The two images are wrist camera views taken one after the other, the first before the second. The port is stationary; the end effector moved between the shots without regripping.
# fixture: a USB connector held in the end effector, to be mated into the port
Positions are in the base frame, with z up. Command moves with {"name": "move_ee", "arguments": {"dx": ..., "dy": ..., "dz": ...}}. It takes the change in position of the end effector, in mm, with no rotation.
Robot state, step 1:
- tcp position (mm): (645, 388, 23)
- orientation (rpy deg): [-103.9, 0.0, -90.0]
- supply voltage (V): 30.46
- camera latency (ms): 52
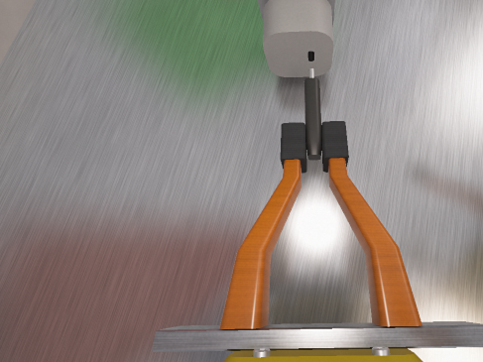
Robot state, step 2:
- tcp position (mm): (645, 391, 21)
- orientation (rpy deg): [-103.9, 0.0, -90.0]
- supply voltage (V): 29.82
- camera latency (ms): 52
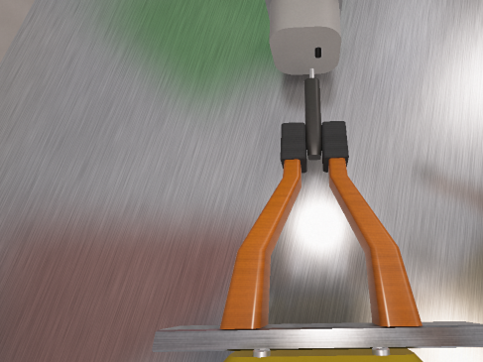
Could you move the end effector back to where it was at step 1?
{"name": "move_ee", "arguments": {"dx": 0, "dy": -3, "dz": 2}}
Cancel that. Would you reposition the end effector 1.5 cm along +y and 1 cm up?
{"name": "move_ee", "arguments": {"dx": 0, "dy": 15, "dz": 10}}
